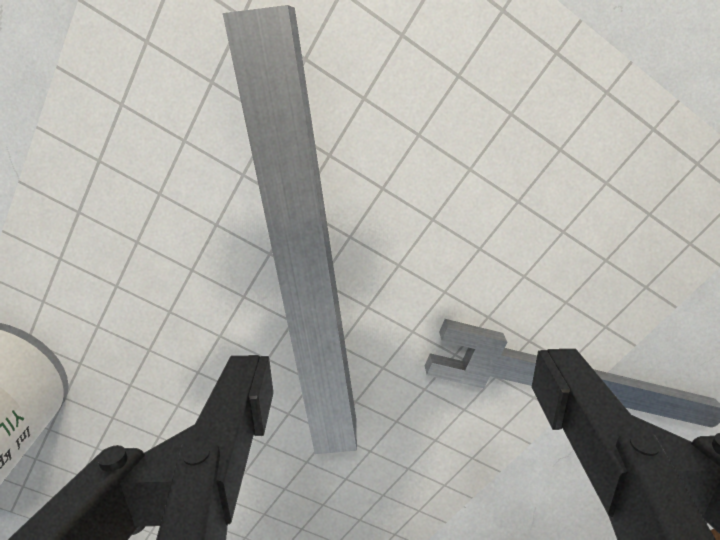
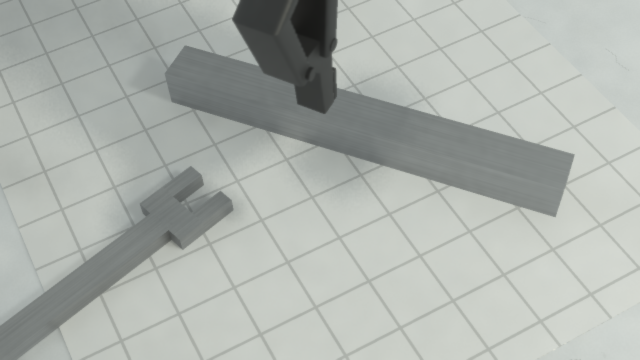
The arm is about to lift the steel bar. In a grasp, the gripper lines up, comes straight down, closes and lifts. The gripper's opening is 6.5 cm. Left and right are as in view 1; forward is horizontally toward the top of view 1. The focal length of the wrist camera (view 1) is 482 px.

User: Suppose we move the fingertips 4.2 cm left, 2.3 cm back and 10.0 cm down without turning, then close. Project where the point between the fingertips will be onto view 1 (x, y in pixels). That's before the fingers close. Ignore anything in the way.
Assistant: (288, 273)

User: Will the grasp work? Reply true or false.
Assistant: true
